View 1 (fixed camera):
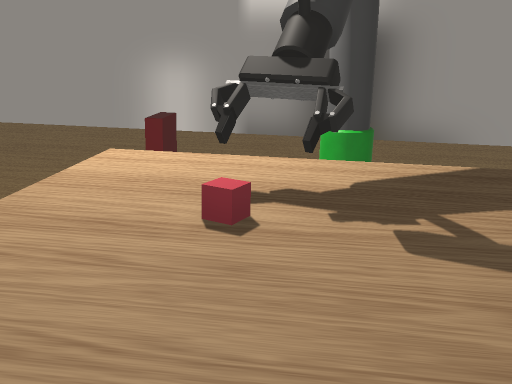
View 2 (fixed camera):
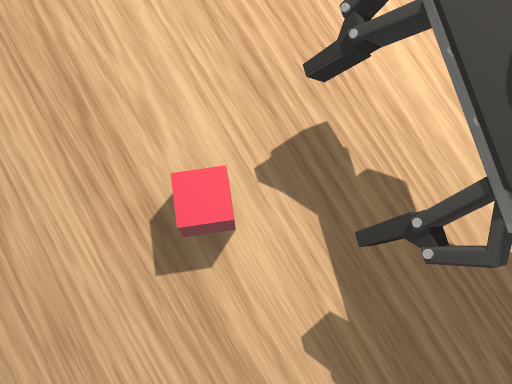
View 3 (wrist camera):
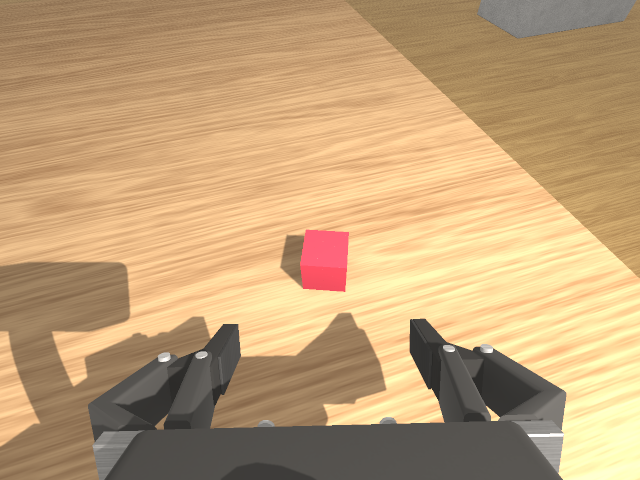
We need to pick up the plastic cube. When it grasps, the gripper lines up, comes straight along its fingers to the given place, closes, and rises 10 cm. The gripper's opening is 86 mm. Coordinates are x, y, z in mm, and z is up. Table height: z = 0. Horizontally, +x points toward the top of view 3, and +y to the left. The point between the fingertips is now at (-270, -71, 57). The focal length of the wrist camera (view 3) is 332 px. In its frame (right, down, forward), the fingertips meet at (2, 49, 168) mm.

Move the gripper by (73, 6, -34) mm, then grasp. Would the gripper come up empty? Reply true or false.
false

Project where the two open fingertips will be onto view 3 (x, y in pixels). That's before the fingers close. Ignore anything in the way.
(256, 260) and (375, 256)

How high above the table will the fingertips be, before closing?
23 mm
